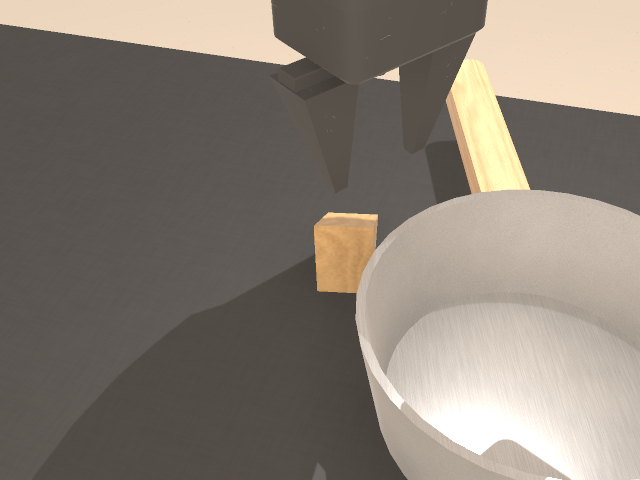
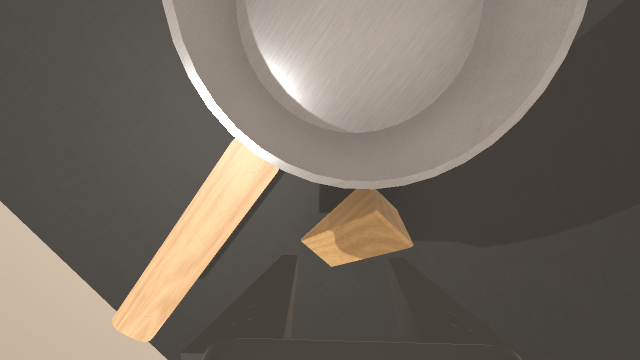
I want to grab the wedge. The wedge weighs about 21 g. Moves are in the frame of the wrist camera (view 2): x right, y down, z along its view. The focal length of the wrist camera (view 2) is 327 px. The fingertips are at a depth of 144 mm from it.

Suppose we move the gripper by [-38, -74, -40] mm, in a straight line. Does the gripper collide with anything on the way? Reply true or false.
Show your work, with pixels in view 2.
Path of the gripper's tip: [342, 262] to [230, 59]
Height above the table: 58 mm to 71 mm
Nothing is in the way.
Answer: false

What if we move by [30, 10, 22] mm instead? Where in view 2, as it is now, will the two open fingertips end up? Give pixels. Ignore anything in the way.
[360, 269] and [438, 271]
